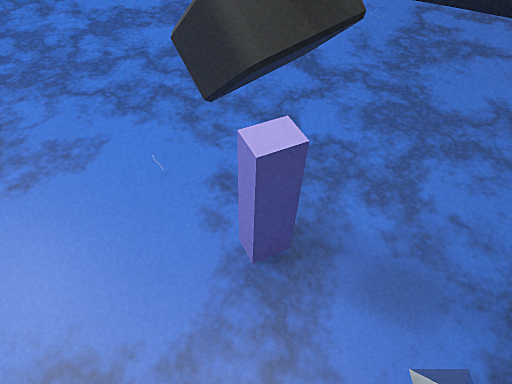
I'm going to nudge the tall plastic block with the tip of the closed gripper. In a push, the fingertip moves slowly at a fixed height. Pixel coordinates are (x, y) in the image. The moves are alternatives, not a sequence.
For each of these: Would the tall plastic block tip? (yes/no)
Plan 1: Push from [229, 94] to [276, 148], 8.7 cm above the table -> yes
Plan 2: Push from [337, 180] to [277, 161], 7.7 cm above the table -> yes
